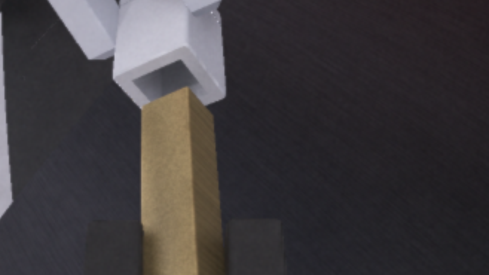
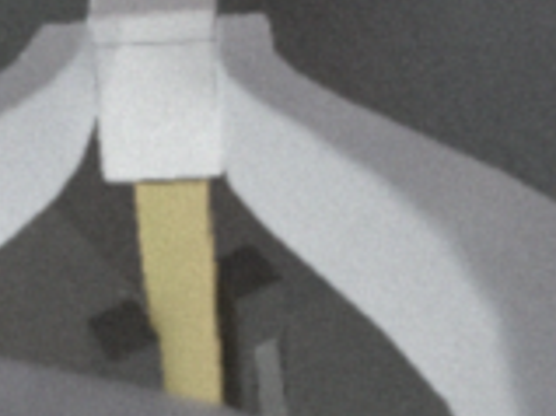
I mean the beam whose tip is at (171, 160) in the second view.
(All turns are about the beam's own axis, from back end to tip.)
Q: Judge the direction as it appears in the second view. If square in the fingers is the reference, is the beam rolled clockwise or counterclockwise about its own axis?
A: Clockwise
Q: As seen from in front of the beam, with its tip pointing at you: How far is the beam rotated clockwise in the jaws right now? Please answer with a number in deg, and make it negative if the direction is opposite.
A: +30
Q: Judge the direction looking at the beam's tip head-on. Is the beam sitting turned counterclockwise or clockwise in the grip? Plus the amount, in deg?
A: Clockwise, 30°
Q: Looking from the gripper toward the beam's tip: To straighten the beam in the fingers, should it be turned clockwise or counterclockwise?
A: Clockwise
